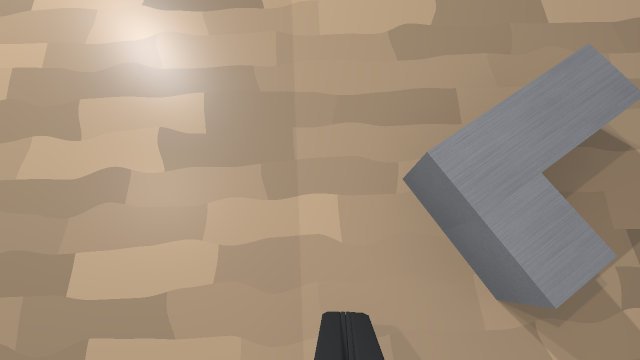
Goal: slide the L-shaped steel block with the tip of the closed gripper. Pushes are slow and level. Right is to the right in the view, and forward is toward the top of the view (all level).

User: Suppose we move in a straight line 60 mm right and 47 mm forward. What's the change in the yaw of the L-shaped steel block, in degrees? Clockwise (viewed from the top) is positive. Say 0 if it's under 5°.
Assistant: 0

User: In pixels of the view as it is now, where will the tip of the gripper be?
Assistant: (498, 182)

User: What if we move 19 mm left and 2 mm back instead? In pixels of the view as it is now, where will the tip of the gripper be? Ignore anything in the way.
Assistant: (289, 323)

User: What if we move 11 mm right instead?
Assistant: (378, 315)

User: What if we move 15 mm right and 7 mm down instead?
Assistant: (383, 313)

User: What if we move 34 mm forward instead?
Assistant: (342, 216)
